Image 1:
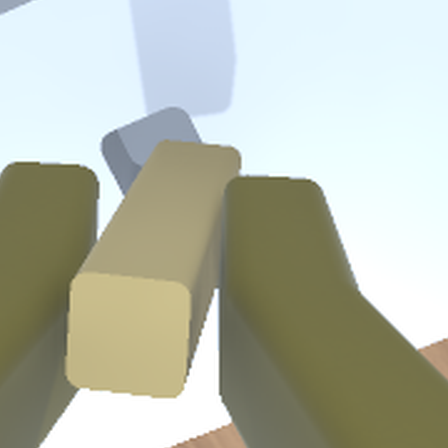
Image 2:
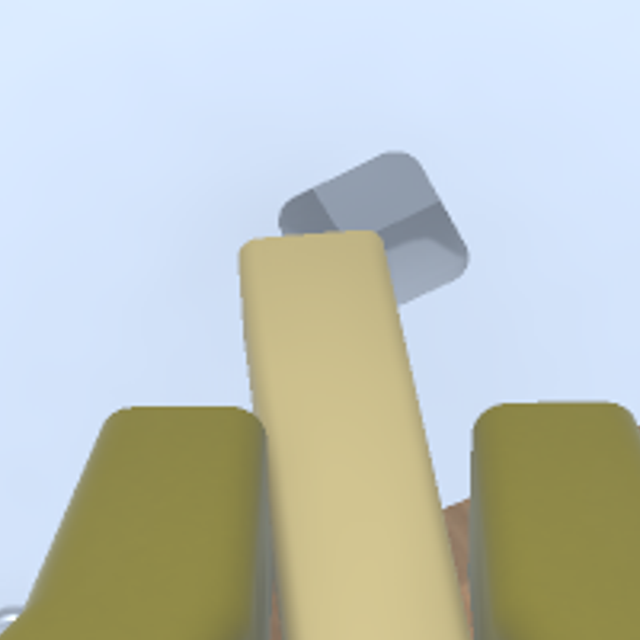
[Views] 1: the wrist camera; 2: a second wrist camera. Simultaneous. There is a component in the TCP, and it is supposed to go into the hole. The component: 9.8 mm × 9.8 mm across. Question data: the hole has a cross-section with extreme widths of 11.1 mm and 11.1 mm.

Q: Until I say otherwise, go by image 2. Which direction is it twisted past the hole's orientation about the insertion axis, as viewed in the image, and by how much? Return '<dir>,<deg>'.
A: clockwise,28

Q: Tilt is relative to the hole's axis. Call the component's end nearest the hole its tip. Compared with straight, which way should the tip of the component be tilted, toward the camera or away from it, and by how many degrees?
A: Away from the camera, 9°

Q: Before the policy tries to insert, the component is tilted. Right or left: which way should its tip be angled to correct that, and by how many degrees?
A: Right, 9 degrees

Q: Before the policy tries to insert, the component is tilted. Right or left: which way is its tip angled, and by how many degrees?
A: Left, 9 degrees

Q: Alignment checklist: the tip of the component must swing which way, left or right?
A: right

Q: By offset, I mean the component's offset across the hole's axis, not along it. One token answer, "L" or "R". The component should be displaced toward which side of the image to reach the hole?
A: R
